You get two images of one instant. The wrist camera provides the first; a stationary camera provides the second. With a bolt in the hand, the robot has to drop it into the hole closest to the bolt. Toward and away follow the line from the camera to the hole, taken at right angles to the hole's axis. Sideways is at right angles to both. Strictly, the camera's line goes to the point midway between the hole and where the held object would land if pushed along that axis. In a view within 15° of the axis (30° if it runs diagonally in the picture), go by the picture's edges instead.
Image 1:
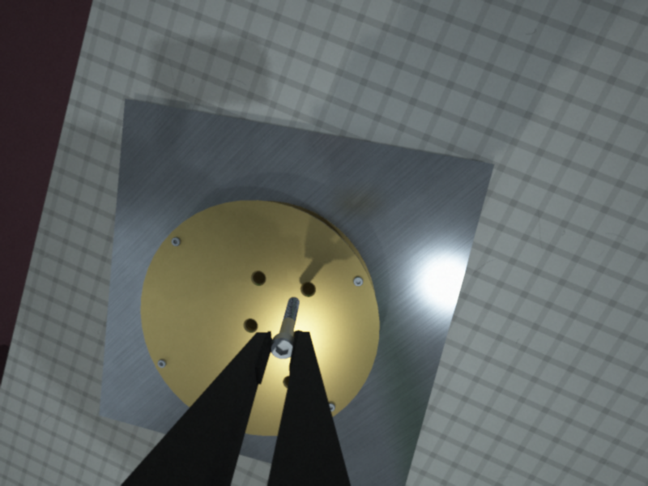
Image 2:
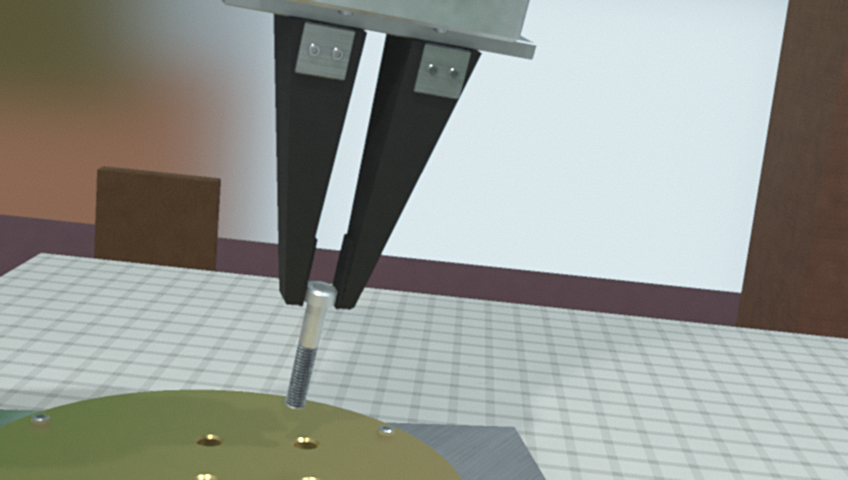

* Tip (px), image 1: [293, 301]
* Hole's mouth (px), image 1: [308, 289]
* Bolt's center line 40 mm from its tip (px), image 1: [284, 338]
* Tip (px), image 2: [294, 404]
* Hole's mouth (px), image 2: [305, 443]
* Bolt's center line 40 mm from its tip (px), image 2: [316, 309]
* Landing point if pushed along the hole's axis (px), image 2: [291, 447]
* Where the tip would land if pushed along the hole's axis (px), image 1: [299, 293]
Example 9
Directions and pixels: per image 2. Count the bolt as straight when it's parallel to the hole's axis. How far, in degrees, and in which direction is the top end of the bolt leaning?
7.5° to the right
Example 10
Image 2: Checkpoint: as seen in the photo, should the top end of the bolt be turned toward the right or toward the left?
left
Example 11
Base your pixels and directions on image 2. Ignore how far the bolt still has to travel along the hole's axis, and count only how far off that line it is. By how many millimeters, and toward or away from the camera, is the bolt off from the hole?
4.9 mm toward the camera.
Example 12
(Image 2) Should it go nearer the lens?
No
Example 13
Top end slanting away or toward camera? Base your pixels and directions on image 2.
toward
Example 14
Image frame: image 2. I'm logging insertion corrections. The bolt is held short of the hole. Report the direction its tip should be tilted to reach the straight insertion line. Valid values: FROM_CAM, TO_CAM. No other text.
TO_CAM
